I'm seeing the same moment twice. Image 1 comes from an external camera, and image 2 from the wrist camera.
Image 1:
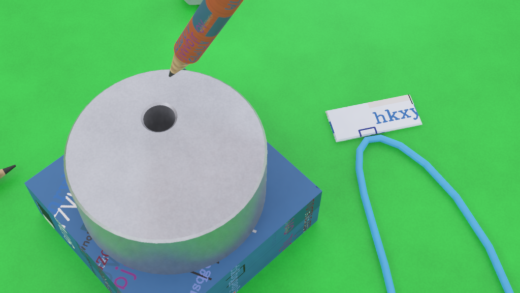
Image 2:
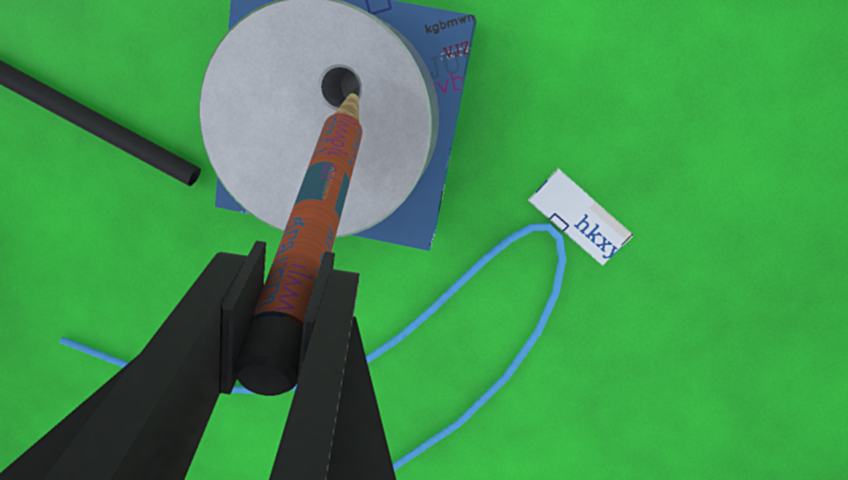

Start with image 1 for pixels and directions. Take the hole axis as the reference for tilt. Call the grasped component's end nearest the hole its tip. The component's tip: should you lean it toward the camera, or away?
toward

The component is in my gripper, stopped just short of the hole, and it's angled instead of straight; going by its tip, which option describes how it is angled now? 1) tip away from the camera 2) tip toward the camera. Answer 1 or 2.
1

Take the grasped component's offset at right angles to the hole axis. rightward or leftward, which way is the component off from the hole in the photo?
rightward

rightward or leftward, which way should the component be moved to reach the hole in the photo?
leftward

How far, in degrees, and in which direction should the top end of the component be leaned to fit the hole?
18° to the left

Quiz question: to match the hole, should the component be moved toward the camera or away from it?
Toward it

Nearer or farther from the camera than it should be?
farther
